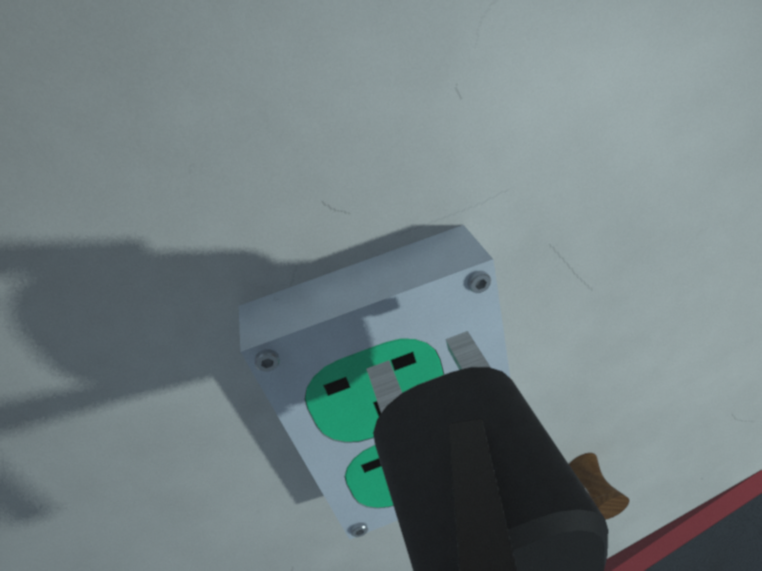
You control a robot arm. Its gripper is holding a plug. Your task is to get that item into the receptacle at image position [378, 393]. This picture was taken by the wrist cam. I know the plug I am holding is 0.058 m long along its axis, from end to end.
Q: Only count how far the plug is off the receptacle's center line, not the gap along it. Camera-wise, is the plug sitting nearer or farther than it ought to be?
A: nearer
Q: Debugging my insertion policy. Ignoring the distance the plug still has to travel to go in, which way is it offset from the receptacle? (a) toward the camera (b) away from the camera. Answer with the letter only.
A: a
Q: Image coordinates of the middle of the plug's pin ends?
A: [425, 377]
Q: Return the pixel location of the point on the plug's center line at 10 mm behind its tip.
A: [437, 404]
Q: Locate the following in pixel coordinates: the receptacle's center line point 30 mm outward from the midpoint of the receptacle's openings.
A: [404, 471]
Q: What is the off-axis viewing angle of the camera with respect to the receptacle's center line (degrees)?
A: 47
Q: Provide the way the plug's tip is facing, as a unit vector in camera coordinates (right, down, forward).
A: [-0.25, -0.53, 0.81]
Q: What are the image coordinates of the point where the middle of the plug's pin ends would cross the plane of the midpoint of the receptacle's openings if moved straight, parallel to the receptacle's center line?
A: [407, 339]
